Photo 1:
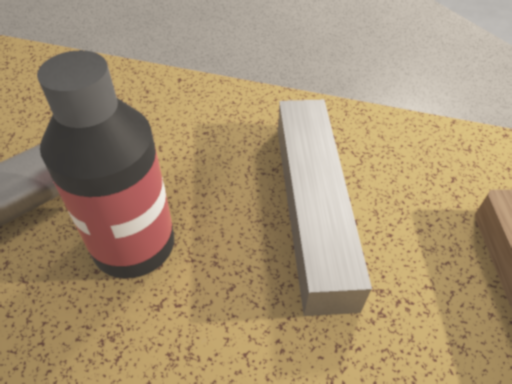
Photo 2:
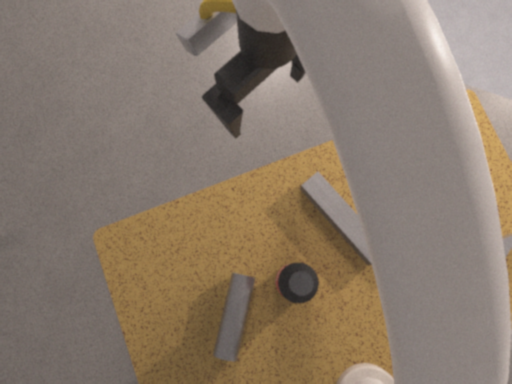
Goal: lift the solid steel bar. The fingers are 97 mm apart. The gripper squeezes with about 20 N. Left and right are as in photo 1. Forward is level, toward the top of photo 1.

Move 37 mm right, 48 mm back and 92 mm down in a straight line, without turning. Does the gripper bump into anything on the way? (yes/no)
no
